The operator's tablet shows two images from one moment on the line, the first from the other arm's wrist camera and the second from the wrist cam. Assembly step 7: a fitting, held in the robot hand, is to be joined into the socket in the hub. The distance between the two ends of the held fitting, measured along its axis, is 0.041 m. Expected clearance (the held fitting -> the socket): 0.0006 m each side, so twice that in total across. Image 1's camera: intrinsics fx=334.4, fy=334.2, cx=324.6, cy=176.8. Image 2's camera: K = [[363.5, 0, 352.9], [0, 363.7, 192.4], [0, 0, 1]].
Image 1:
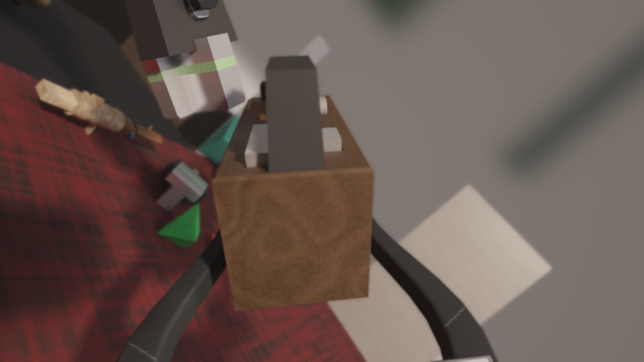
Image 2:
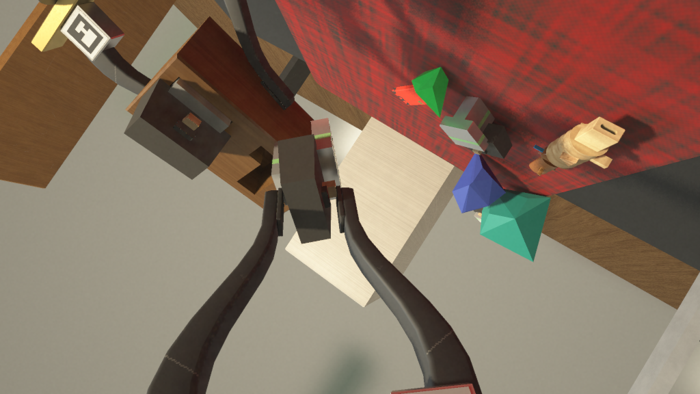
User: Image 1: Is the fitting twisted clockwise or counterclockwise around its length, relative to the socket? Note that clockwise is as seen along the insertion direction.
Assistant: Clockwise
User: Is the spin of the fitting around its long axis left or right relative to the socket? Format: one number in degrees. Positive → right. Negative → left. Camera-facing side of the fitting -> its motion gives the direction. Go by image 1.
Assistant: -30
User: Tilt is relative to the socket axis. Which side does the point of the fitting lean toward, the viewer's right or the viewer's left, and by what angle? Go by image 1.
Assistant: The viewer's right, 9°
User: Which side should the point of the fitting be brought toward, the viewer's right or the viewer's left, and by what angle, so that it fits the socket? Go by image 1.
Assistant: The viewer's left, 9°
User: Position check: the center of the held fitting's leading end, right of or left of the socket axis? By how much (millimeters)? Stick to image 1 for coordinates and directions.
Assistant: Left, 28 mm
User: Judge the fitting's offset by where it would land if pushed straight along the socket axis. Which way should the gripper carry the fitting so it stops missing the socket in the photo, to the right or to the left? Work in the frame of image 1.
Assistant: It should carry it to the right.
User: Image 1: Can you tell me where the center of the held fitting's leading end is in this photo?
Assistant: x=212, y=107
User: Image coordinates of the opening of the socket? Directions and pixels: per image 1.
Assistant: x=292, y=109
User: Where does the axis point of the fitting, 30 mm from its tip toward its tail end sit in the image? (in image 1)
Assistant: x=182, y=15
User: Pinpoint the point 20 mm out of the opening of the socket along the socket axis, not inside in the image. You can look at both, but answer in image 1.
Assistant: x=288, y=52
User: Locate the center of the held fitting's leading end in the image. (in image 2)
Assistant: x=305, y=146
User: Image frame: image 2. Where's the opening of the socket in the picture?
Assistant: x=263, y=176
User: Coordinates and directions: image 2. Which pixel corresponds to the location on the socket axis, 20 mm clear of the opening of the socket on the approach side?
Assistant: x=254, y=208
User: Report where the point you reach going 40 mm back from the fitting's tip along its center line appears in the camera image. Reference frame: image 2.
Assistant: x=307, y=211
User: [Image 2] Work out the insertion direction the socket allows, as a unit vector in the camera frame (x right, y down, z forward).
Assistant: [0.01, -0.70, 0.72]
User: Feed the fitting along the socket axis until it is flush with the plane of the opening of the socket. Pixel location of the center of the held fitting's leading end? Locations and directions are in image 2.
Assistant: x=306, y=143
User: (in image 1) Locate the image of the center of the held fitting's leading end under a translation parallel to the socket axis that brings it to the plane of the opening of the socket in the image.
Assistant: x=214, y=114
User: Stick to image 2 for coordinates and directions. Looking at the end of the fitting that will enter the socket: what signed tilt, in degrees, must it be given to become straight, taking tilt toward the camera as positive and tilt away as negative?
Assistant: 7°
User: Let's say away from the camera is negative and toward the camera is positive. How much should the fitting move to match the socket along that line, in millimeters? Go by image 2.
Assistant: -24 mm
